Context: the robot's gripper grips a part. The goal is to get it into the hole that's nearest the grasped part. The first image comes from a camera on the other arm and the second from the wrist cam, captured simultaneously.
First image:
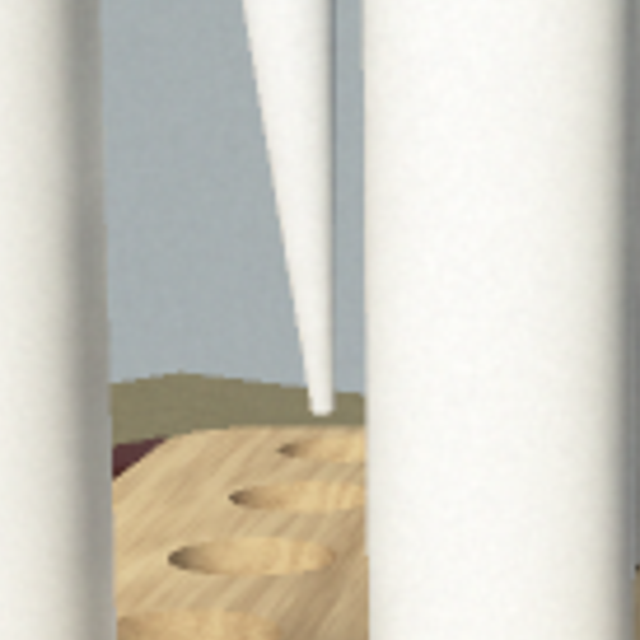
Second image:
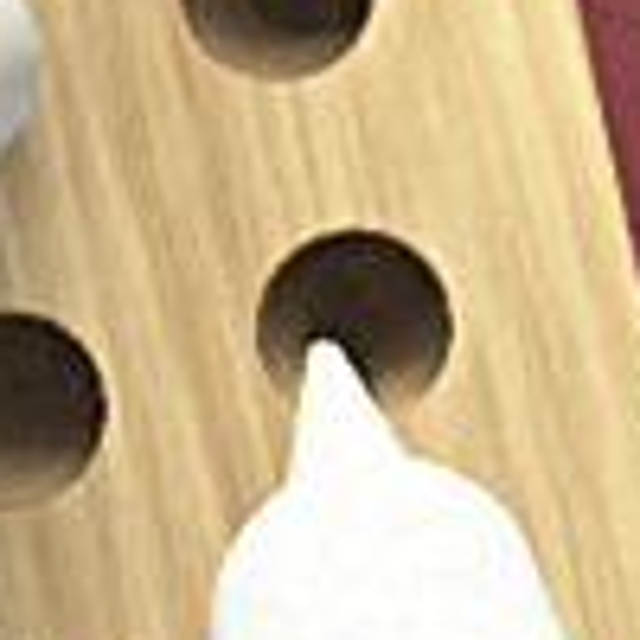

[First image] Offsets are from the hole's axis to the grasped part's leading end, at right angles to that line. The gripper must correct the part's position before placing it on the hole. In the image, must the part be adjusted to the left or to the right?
To the left

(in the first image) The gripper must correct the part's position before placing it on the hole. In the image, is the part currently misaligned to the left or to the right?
To the right

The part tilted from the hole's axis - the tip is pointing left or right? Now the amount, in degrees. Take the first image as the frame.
Right, 4°

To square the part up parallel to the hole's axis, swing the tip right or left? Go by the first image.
Left

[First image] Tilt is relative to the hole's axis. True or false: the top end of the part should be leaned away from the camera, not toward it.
False

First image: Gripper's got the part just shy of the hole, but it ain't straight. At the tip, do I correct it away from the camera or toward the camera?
Away
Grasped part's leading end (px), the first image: (323, 411)
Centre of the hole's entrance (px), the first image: (304, 496)
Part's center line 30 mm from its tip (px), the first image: (298, 112)
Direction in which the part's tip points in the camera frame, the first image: [0.08, 1.00, 0.05]
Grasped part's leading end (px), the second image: (324, 359)
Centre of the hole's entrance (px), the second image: (354, 327)
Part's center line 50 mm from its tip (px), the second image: (371, 596)
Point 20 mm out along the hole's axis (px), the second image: (344, 382)
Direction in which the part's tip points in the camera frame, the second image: [-0.15, -0.02, 0.99]
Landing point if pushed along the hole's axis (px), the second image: (329, 336)
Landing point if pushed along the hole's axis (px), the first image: (324, 496)

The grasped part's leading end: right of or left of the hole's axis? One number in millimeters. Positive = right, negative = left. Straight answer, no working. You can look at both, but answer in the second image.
-1.9

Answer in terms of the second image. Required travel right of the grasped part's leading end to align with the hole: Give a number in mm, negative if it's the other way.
1.9
